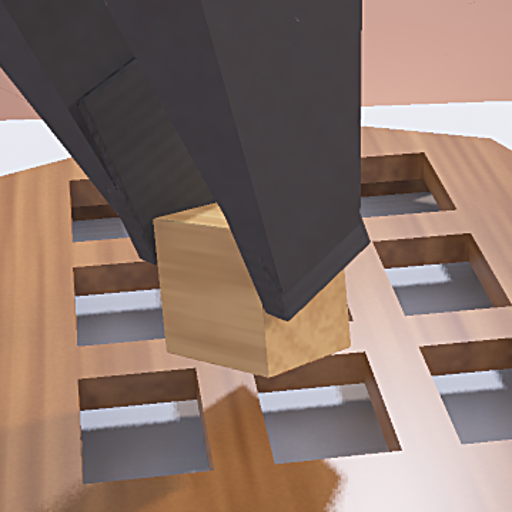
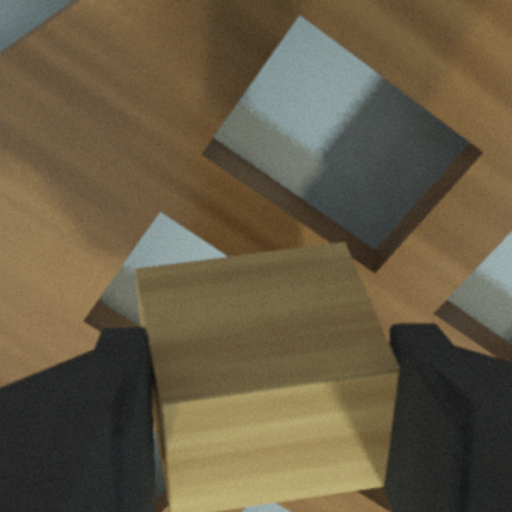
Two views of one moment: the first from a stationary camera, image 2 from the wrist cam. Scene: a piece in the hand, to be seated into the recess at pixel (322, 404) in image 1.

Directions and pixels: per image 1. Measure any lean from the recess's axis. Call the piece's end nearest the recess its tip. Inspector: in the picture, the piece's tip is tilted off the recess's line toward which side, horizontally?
Right
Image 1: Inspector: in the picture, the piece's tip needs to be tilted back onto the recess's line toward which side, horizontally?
Left
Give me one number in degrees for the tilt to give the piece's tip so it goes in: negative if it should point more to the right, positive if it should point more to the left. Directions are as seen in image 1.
+5°
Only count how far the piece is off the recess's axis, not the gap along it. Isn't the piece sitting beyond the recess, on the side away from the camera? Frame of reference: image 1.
No
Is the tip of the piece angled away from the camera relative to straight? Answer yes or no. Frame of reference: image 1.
no
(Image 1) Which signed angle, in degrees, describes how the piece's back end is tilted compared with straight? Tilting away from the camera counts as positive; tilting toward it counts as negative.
+19°
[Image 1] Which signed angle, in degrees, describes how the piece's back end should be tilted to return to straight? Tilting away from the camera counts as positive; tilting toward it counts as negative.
-19°
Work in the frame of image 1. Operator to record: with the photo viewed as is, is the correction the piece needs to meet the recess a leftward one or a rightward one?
Rightward
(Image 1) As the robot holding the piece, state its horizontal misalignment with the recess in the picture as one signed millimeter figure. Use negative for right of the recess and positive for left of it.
+10.8 mm
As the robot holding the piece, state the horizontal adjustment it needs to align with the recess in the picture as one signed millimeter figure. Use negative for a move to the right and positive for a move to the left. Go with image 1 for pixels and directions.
-10.8 mm
